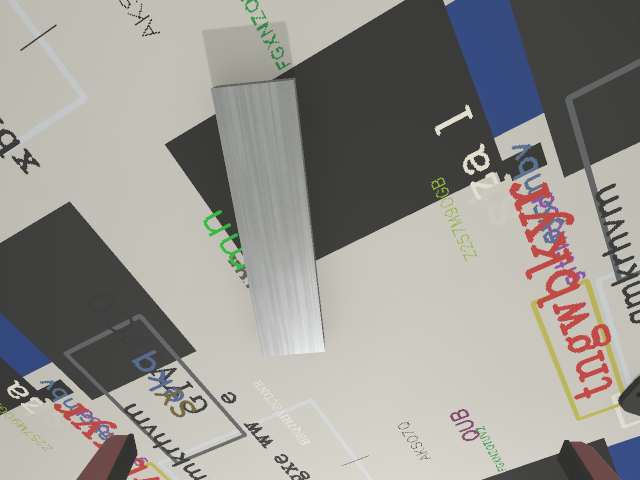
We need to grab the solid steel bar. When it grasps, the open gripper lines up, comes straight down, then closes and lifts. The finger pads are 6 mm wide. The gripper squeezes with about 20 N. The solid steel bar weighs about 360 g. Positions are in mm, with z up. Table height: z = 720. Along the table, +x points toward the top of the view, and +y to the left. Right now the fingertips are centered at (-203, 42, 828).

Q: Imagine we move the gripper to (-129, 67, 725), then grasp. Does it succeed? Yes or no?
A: No

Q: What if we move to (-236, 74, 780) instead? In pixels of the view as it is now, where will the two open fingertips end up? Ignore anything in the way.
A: (115, 393) and (383, 397)

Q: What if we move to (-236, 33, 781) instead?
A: (229, 393) and (495, 397)

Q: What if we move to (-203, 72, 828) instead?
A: (3, 444) and (431, 450)
